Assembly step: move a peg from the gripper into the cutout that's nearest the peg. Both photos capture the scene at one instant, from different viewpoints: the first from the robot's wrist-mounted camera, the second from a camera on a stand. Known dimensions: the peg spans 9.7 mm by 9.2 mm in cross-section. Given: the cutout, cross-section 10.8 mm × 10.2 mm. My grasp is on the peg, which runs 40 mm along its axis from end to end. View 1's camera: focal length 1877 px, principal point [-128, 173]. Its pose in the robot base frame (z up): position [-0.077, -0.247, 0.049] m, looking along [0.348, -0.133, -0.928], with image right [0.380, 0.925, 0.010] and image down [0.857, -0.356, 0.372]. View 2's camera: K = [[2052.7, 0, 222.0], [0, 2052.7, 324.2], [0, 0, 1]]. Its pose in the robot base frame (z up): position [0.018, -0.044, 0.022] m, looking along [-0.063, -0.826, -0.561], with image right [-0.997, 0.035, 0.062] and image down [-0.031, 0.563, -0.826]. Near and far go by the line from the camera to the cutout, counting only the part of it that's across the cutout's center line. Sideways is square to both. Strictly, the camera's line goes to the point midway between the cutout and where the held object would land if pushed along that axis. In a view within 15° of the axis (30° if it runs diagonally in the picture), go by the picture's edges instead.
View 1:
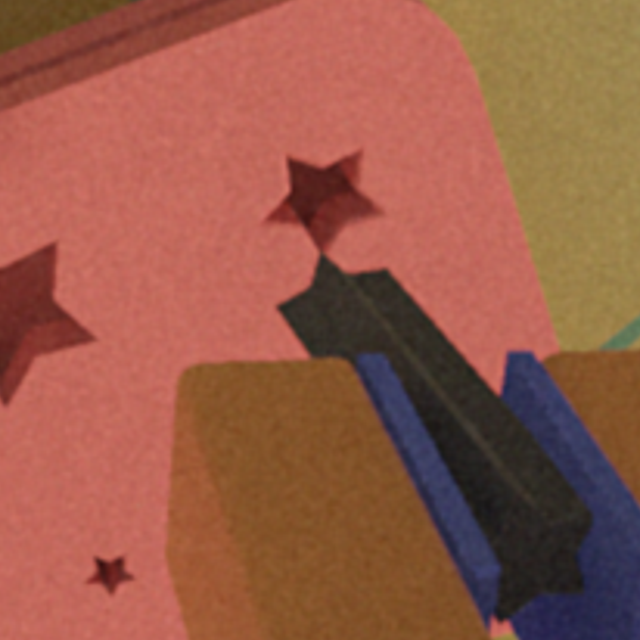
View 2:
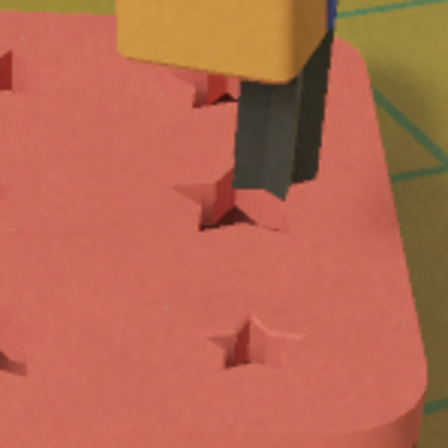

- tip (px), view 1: [334, 302]
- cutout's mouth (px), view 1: [322, 200]
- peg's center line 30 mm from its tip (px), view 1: [473, 483]
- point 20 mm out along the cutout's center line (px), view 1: [379, 295]
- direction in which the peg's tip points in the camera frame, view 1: [-0.08, -0.34, 0.94]
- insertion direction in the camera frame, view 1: [-0.01, -0.37, 0.93]
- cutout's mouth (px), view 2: [253, 344]
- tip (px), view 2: [270, 176]
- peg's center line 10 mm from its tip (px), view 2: [277, 98]
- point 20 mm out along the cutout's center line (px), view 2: [266, 190]
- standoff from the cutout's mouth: 20 mm
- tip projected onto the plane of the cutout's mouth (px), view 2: [257, 326]
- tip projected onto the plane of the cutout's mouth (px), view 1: [283, 208]

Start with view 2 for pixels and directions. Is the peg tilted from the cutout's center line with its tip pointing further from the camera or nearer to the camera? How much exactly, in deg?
further, 4 deg

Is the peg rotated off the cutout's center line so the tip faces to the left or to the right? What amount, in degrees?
left, 1 deg

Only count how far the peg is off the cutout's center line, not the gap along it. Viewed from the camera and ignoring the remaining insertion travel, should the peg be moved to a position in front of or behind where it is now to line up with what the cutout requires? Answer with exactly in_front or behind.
in_front

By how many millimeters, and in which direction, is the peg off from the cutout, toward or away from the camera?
4 mm away from the camera

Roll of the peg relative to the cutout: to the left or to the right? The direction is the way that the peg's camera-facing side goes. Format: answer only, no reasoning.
left

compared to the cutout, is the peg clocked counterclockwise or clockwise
clockwise
